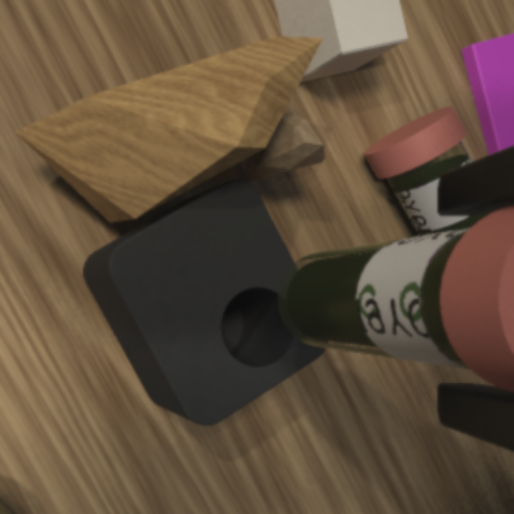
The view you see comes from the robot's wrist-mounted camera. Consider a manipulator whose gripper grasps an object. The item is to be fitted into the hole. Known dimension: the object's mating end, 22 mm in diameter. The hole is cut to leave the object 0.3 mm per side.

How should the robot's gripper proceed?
Swing the object's tail end 7.0 degrees farther from the camera, pivoting on its tip. Shift the object 7.5 mm down in the image and 1.3 mm farther from the camera. Then slide it straight in.

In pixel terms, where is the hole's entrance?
(258, 327)

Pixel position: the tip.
(322, 299)

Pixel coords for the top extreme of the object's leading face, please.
(323, 257)

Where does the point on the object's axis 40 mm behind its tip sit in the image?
(460, 299)

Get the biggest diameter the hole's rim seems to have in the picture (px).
80 px

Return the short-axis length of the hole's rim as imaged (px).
73 px

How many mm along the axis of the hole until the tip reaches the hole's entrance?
28.4 mm

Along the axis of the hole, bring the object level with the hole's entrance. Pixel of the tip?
(254, 300)
